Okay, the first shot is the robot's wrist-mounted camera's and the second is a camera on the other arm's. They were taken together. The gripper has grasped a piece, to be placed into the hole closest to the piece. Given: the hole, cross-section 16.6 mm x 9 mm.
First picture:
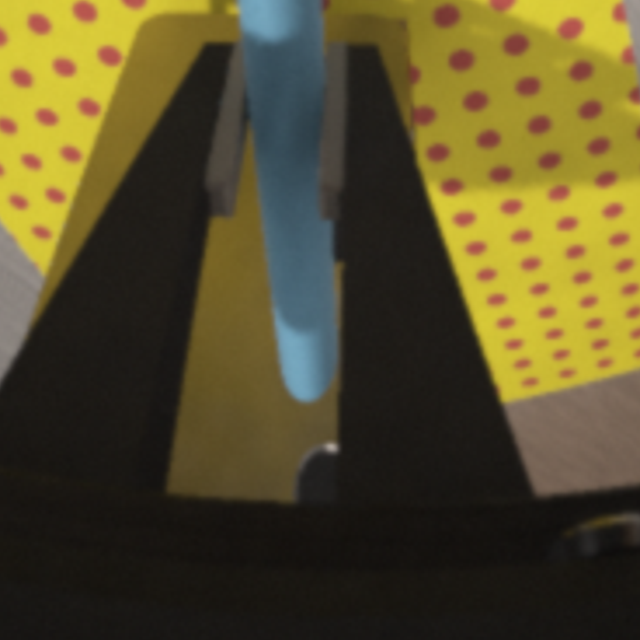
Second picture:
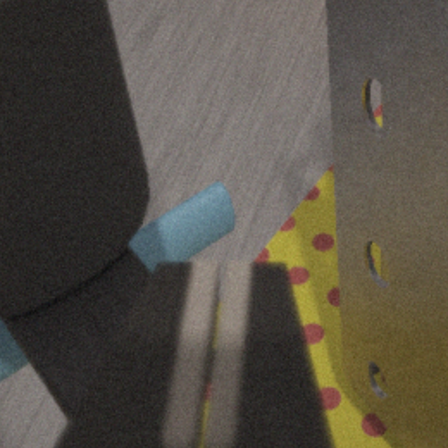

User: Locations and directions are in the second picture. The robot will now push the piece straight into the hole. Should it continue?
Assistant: Yes. It's lined up and straight, so guide it straight in.
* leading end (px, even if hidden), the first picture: [309, 354]
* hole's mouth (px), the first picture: [325, 490]
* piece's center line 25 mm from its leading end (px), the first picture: [297, 221]
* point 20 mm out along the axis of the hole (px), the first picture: [320, 433]
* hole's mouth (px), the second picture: [376, 108]
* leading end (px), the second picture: [226, 205]
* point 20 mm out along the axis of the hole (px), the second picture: [306, 152]
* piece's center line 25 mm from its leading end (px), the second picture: [120, 272]
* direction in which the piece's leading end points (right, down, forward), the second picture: [0.78, -0.45, 0.44]
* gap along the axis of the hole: 41.3 mm
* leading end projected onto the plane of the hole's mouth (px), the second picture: [377, 109]
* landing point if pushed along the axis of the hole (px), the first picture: [321, 490]
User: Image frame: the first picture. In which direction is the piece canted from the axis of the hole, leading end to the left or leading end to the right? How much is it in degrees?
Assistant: 0°
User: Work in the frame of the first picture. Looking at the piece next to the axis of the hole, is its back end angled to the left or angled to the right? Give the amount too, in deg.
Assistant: 0°
